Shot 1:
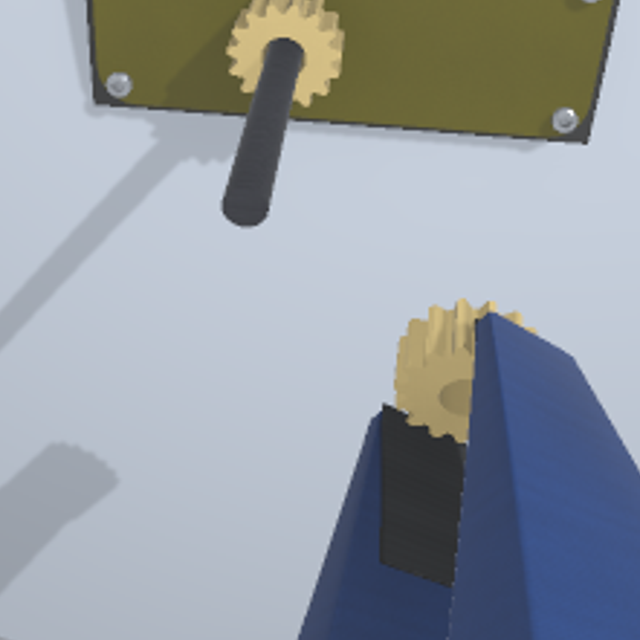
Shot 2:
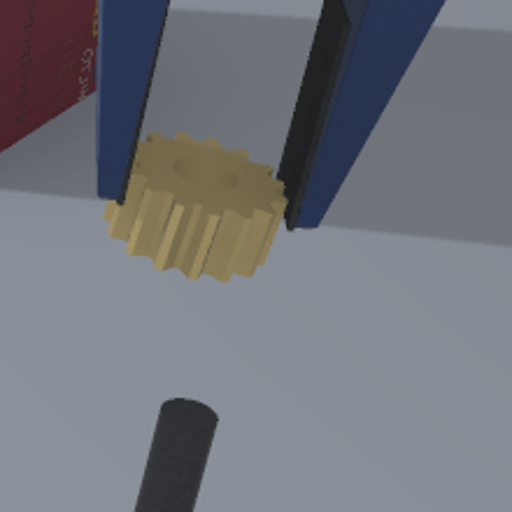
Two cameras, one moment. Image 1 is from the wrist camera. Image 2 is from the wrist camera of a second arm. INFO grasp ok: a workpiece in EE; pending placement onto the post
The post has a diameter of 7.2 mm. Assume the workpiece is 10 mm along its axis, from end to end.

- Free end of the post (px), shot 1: (244, 208)
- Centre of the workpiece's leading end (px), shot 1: (469, 350)
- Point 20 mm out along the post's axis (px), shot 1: (223, 295)
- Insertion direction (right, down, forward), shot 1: [0.00, -0.50, 0.86]
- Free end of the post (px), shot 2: (189, 413)
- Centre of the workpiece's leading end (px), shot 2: (183, 236)
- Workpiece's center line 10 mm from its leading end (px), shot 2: (205, 176)
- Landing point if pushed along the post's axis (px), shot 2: (179, 253)
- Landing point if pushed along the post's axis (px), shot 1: (468, 338)
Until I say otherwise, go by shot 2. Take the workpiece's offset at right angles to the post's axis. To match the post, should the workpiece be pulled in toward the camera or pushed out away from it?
Pulled in
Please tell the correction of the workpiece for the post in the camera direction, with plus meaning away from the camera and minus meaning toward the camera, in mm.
-43.4 mm
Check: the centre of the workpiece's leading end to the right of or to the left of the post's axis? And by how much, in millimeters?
Left, 6.4 mm
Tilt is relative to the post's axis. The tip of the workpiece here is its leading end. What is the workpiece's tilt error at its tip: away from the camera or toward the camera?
The tip is off by 2° away from the camera.
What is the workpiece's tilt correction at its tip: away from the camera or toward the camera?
The tip needs 2° toward the camera.
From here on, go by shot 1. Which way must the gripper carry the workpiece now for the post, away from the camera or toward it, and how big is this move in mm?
Toward the camera, 24.7 mm.
